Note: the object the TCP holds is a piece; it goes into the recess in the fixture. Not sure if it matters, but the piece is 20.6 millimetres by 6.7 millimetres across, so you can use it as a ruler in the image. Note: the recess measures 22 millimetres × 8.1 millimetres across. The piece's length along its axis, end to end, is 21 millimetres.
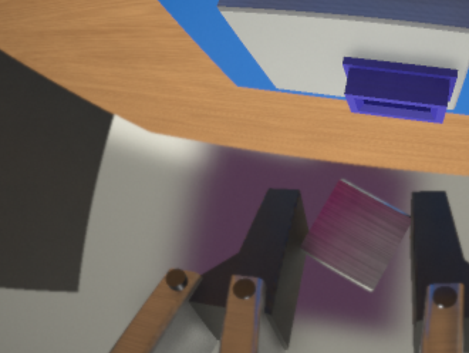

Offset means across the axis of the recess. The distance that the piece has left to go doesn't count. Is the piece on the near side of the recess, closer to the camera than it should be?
Yes
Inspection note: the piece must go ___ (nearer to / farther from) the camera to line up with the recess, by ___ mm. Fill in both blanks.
Farther from, 19.2 mm
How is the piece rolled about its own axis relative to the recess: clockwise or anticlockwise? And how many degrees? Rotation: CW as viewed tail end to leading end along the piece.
Clockwise, 1°
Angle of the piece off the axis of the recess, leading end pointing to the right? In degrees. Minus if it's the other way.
21
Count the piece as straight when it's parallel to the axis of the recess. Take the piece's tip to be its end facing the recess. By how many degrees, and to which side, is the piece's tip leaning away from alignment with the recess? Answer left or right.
21 degrees, right
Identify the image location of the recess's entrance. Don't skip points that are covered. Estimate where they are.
(395, 109)
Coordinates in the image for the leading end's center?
(377, 199)
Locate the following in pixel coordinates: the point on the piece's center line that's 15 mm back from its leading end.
(348, 250)
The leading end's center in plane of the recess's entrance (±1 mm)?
No
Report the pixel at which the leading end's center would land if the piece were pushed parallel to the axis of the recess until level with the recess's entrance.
(394, 86)
